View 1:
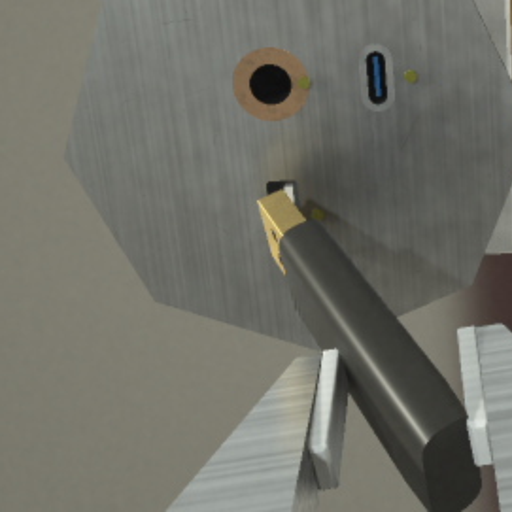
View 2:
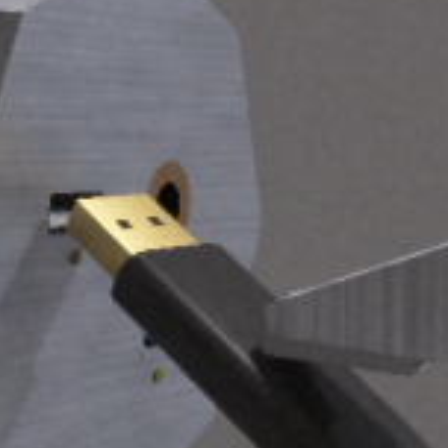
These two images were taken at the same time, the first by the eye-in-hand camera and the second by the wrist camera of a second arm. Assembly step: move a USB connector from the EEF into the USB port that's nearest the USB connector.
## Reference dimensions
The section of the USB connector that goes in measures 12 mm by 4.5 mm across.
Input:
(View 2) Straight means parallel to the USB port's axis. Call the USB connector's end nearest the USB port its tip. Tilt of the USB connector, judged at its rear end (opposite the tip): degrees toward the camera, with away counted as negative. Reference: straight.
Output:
10.4°
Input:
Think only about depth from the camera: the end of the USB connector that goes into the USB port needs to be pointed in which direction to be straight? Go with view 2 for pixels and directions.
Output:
Toward the camera
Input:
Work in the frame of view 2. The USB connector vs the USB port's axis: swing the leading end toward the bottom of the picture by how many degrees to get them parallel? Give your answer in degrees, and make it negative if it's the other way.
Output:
31.0
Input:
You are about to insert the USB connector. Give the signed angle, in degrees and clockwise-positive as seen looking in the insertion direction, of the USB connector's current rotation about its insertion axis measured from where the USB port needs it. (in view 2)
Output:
-7.4°
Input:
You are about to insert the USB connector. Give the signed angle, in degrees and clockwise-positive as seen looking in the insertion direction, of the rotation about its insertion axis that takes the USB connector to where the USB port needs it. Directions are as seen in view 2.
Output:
+7.4°
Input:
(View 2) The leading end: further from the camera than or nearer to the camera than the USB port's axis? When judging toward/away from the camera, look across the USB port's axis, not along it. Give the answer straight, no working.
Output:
Further
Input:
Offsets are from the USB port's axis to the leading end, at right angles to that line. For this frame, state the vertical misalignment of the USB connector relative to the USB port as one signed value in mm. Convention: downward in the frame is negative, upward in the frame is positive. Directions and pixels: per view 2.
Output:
+0.7 mm
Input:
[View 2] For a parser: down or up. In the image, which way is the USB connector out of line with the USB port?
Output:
up
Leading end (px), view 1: (277, 222)
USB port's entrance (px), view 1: (285, 216)
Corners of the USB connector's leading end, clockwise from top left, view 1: (256, 199), (282, 187), (296, 244), (271, 255)
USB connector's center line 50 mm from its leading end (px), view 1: (445, 461)
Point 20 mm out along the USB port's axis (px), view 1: (263, 278)
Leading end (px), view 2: (105, 210)
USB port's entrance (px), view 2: (76, 213)
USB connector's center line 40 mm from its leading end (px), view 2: (321, 423)
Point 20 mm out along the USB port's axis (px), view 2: (222, 229)
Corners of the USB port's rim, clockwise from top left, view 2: (50, 193), (104, 190), (101, 231), (47, 236)
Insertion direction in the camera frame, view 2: [-0.84, -0.06, 0.54]
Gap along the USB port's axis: 0.37 cm
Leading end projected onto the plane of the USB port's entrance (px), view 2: (79, 207)
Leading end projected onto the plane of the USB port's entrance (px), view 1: (280, 212)
